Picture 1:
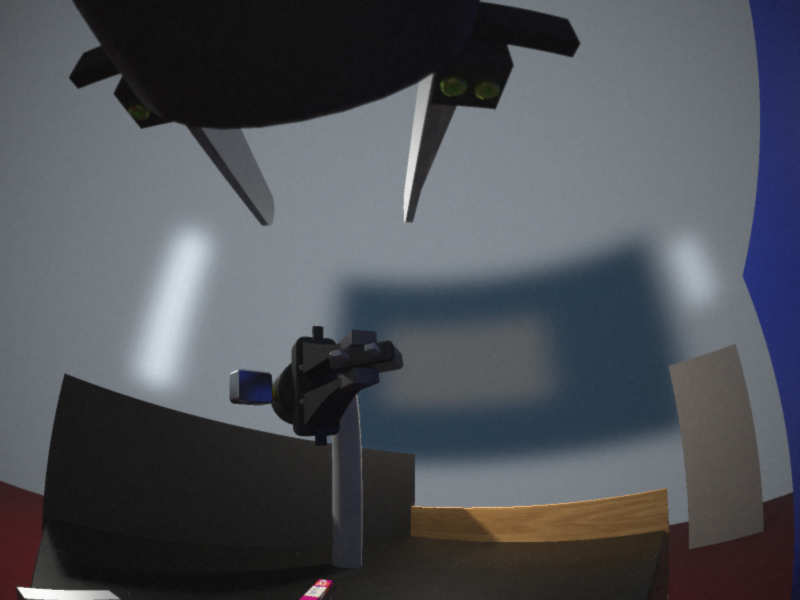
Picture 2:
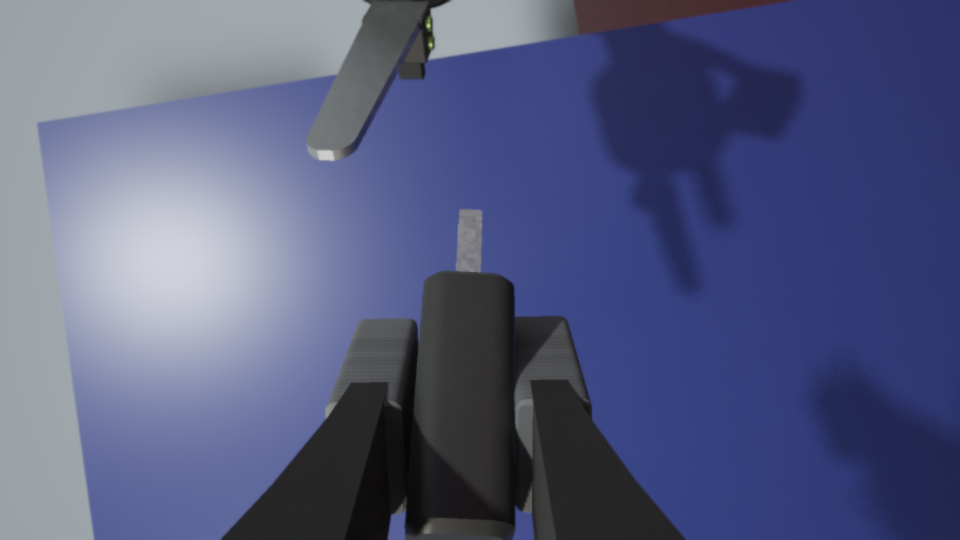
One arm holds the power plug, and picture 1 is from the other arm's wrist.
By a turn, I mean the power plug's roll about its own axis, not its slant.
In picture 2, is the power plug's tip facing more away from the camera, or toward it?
away
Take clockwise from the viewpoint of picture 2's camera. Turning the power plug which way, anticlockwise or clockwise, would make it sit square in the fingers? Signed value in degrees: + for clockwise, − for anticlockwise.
-4
